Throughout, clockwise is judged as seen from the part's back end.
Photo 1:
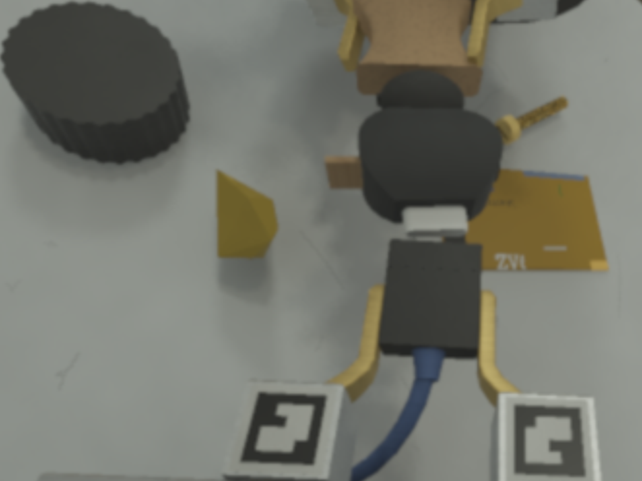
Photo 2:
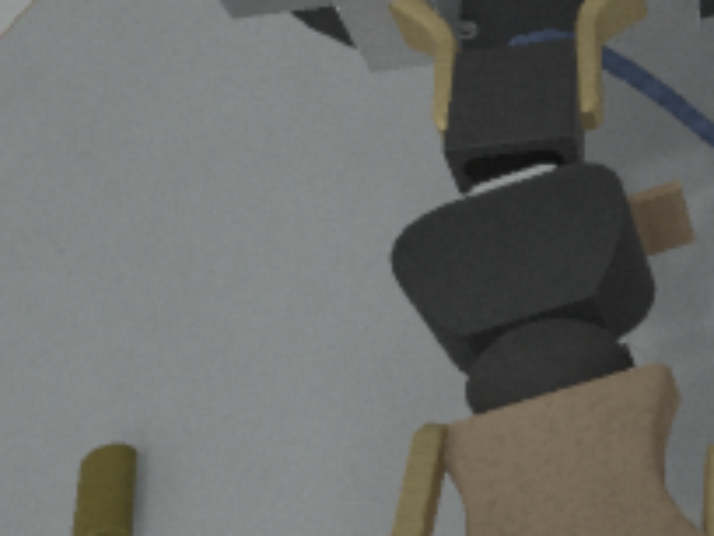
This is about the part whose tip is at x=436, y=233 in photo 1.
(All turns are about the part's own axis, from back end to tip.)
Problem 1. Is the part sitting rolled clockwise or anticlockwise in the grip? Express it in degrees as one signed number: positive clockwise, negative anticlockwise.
-17.2
